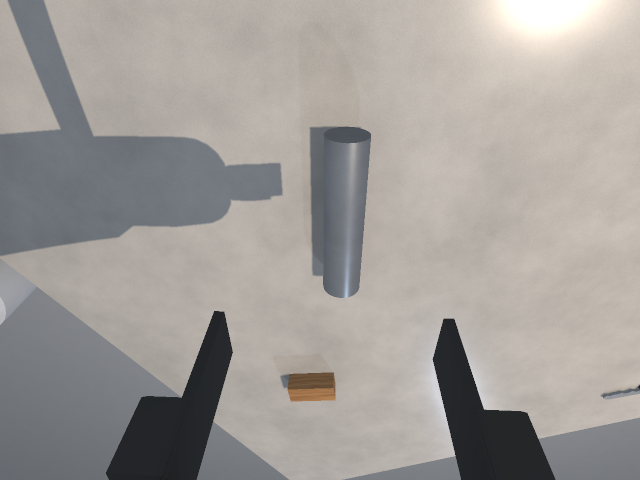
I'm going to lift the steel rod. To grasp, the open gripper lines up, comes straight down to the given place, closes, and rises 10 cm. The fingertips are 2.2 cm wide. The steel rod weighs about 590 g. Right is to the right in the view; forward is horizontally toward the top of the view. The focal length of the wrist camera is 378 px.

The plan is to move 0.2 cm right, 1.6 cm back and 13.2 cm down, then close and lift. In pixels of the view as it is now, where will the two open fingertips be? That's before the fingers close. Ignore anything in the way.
(281, 196) and (394, 198)

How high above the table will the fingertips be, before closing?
1.1 cm

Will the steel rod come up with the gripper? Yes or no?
Yes
